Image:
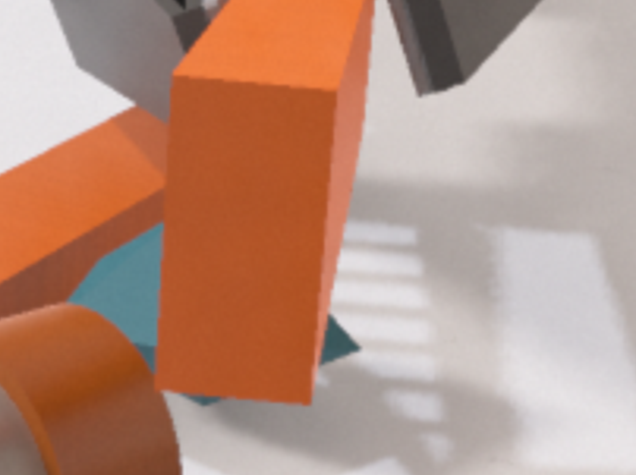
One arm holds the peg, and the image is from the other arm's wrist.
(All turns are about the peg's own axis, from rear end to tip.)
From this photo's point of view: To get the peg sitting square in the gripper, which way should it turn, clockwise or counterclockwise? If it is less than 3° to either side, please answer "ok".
counterclockwise
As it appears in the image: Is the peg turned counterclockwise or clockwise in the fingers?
clockwise
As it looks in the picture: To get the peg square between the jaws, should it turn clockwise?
no
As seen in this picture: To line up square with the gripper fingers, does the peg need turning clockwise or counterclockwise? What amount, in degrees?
23° counterclockwise
